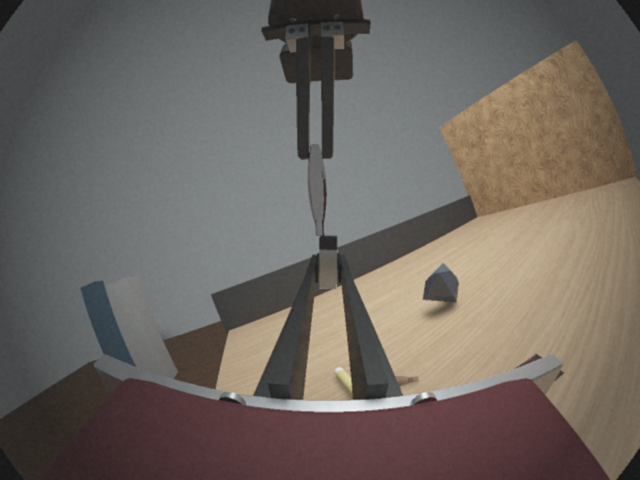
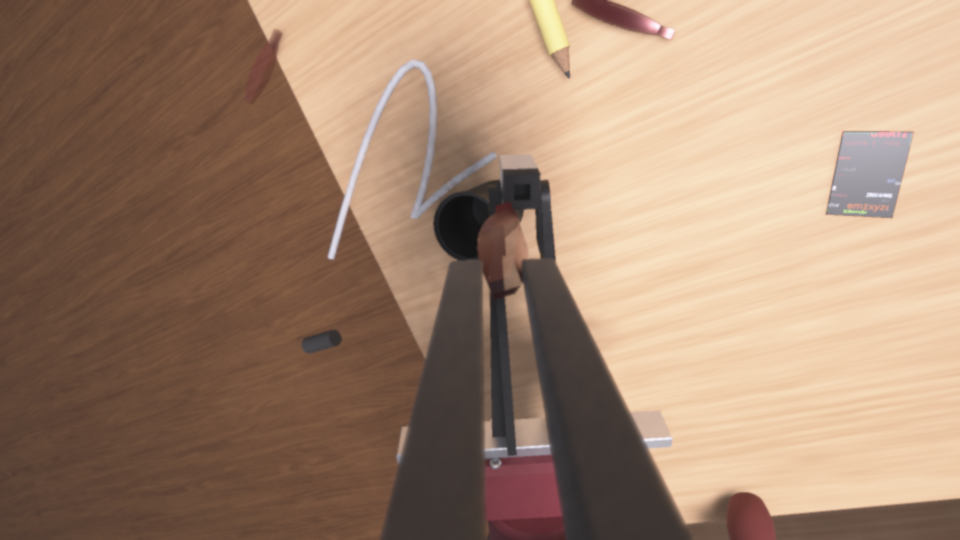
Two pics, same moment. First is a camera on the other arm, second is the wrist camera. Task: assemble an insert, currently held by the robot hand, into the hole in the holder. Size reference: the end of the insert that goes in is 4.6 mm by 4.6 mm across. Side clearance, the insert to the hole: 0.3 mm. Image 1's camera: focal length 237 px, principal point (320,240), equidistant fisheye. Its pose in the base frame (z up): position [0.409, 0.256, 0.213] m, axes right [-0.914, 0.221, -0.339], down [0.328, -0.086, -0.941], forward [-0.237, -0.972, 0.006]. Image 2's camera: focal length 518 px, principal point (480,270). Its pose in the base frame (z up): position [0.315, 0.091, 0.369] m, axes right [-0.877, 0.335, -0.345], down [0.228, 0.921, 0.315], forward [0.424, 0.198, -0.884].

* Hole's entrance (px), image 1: (328,236)
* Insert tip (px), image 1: (320,235)
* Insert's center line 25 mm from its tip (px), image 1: (317,196)
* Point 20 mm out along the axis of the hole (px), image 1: (328,205)
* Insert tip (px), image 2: (505,210)
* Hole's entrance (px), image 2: (522,192)
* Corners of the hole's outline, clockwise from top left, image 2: (513,184), (530,183), (530,200), (513,200)
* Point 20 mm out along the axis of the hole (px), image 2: (527,209)
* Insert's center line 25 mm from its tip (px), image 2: (504,235)
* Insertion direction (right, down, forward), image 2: [0.00, -0.38, 0.93]
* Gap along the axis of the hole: 0.6 mm
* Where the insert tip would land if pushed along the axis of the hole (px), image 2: (505,209)
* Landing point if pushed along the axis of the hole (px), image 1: (320,236)
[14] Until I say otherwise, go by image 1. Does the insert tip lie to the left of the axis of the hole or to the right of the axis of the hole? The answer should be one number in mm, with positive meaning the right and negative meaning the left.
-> -5.6
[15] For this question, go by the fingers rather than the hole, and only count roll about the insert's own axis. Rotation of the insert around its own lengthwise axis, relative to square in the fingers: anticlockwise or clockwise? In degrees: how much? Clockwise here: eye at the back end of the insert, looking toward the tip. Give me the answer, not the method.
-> Anticlockwise, 18°
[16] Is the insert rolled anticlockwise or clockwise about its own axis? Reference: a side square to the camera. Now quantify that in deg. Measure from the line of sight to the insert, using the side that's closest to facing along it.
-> Hard to tell from this view: probably between 16° clockwise and 48° anticlockwise. I'd look again from closer, or from another side.
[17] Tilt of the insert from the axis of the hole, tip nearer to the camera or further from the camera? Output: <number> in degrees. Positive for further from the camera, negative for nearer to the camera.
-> 0
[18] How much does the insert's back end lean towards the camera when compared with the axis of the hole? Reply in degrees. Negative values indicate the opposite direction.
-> 0
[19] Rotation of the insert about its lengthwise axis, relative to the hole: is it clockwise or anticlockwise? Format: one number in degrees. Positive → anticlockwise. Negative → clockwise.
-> +18
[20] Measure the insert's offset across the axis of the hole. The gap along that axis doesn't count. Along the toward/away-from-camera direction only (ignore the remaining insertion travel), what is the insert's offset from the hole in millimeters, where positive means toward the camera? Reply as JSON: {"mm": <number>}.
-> {"mm": 5.0}
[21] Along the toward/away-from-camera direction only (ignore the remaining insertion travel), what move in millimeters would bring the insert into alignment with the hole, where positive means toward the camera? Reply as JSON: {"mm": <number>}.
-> {"mm": -5.0}
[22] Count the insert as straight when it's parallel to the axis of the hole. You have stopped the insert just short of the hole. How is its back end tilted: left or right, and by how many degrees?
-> Left, 3°
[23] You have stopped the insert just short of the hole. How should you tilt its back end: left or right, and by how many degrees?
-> Right, 3°
